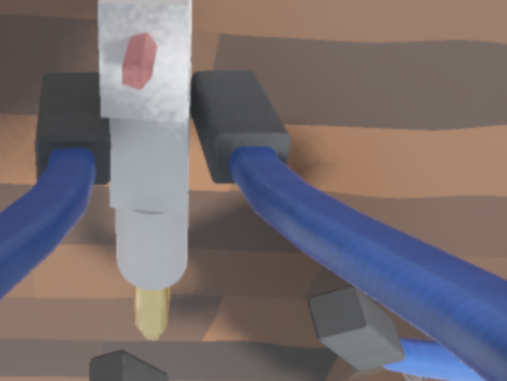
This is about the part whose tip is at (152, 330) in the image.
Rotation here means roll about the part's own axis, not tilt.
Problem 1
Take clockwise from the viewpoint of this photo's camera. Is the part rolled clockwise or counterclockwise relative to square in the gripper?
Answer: clockwise
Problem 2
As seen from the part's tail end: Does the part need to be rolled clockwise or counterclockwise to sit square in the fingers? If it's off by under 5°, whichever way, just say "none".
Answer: counterclockwise
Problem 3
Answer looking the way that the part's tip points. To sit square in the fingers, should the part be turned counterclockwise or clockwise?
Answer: counterclockwise
